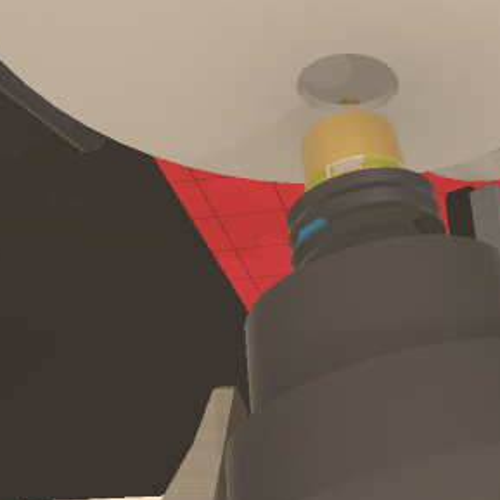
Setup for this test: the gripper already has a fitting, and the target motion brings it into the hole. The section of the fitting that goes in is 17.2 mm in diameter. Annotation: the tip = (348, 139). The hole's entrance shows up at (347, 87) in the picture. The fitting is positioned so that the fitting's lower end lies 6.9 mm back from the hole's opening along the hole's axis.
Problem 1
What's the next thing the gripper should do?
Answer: Tilt the fitting's tail end 10° left, pivoting on its tip. Shift the fitting 6.0 mm towards the camera. Then guide it straight in.
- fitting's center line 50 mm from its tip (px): (411, 456)
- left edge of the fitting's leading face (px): (302, 146)
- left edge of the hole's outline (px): (297, 87)
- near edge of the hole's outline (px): (347, 55)
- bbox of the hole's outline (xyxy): [297, 55, 396, 117]
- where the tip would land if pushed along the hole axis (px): (348, 108)
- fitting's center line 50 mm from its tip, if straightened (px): (347, 466)
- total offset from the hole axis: 6.0 mm
